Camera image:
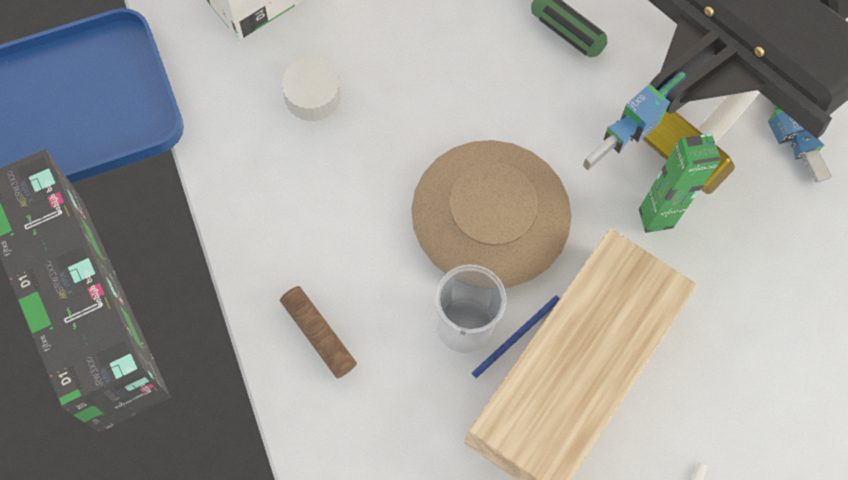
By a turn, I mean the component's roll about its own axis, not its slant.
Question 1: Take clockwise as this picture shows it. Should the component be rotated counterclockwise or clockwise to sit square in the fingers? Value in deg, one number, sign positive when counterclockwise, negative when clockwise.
8
